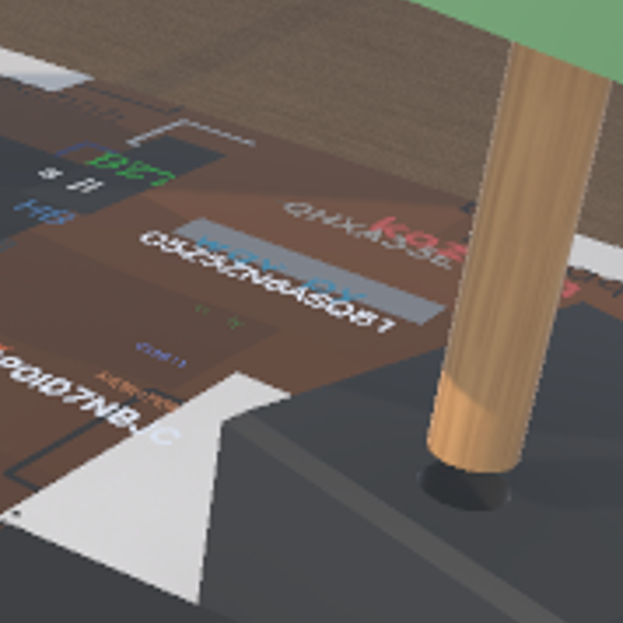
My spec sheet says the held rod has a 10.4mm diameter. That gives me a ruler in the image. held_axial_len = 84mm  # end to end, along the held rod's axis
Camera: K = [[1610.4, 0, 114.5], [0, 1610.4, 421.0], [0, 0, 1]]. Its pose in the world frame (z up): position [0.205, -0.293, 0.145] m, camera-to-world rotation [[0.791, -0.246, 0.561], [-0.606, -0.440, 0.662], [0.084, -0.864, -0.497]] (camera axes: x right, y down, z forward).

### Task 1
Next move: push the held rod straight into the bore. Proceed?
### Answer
Yes. It's lined up and straight, so guide it straight in.
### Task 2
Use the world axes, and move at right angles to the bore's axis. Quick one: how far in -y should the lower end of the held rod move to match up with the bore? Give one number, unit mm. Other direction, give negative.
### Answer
0.0
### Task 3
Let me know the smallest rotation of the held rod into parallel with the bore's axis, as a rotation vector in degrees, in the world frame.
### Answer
[0, 0, 0]
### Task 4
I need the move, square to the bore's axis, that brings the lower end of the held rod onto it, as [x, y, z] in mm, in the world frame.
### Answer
[0.0, 0.0, 0.0]
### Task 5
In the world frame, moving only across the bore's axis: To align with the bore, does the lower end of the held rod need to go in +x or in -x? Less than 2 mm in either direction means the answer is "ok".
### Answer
ok
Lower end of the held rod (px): x=473, y=448
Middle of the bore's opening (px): x=464, y=485
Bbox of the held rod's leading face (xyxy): [427, 425, 519, 472]
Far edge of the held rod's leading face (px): x=478, y=427
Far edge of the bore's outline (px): x=469, y=463
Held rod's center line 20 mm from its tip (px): x=510, y=287
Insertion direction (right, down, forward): [-0.08, 0.86, 0.50]
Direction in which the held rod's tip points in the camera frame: [-0.09, 0.87, 0.49]
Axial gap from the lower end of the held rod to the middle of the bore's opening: 4.9 mm
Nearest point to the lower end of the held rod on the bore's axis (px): x=473, y=448
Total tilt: 0.5 degrees
